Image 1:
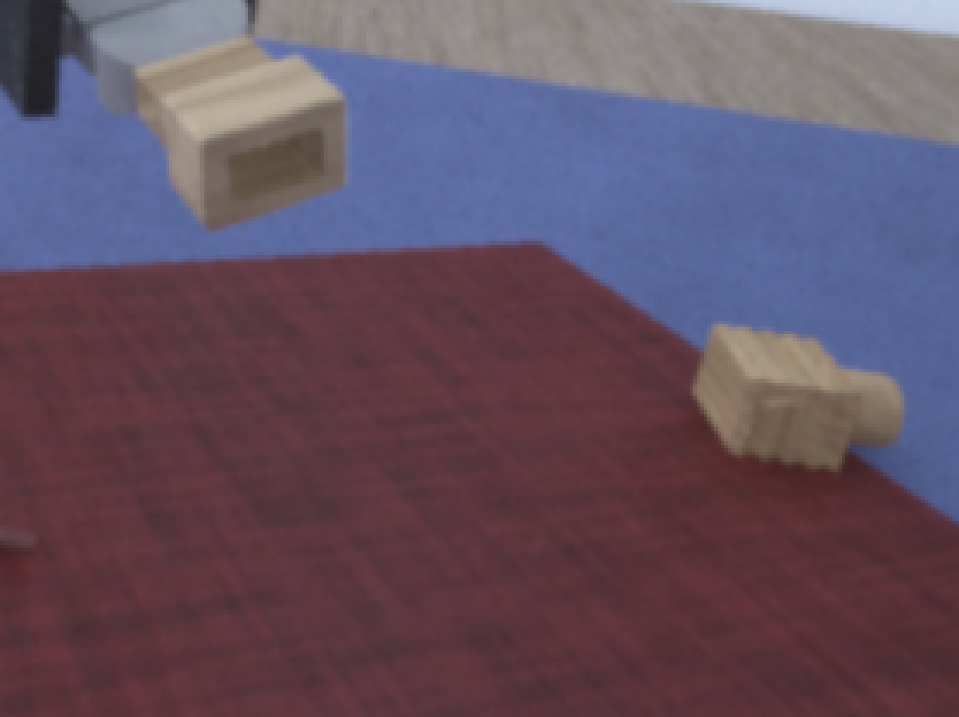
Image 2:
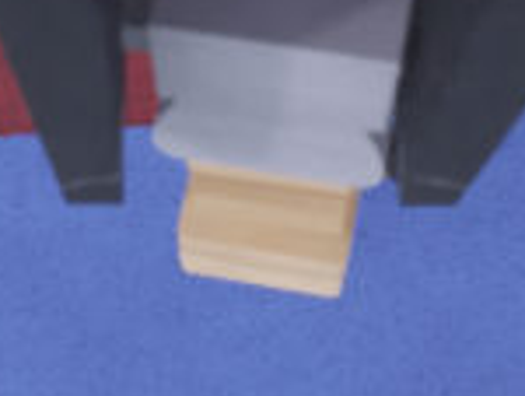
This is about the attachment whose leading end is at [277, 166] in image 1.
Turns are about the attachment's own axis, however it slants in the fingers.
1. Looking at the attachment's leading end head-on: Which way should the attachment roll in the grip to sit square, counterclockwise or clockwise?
clockwise
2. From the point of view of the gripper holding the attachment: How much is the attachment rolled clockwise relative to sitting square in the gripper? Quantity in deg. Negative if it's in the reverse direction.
11
